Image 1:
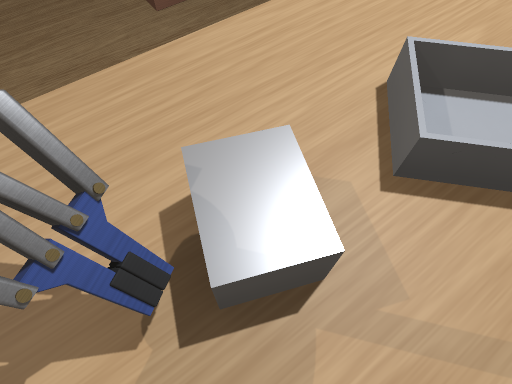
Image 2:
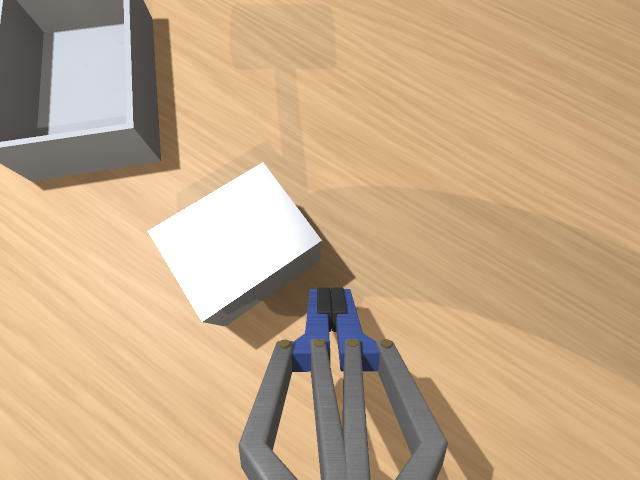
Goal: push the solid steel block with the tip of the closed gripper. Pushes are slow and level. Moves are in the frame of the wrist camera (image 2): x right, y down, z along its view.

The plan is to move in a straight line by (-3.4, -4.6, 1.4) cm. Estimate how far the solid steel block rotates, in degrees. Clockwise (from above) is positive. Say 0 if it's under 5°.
-39

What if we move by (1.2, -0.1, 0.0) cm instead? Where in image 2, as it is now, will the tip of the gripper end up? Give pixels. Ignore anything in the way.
(351, 294)
